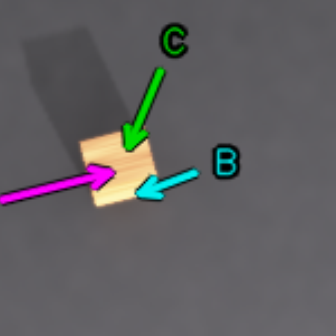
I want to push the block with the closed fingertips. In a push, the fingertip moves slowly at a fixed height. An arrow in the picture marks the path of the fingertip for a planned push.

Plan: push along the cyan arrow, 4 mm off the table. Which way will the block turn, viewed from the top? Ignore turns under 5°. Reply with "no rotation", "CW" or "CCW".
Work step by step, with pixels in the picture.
The push goes from (194, 172) to (140, 193).
In the picture, it goes mostly left.
The center of mass is at (119, 167). Projected to the push's height, it's at (120, 173).
The push's line passes below the center of mass.
Pushing left, below the center of mass, turns it clockwise.
Answer: CW
